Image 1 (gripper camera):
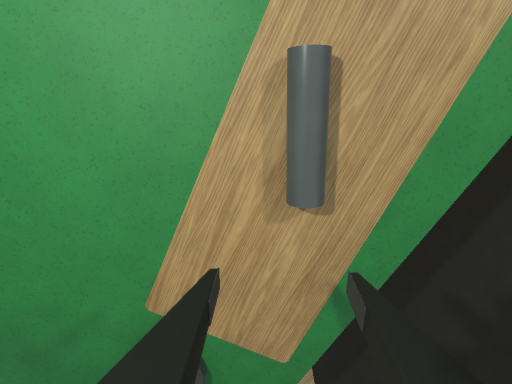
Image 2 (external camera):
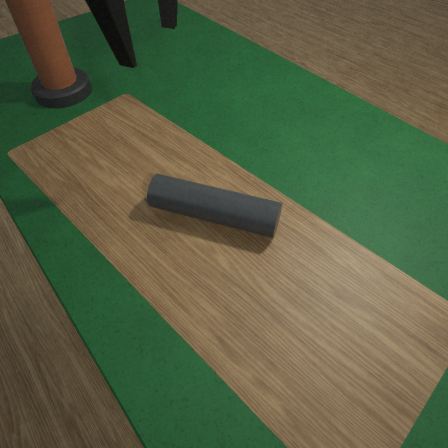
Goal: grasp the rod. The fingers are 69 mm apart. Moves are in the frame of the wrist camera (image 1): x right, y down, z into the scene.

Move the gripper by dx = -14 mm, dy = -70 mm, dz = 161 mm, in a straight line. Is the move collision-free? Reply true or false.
false

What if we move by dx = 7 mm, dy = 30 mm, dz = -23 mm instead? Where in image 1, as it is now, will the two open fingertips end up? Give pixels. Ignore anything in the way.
[229, 356] and [377, 361]

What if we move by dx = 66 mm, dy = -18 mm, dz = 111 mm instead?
[306, 223] and [382, 225]
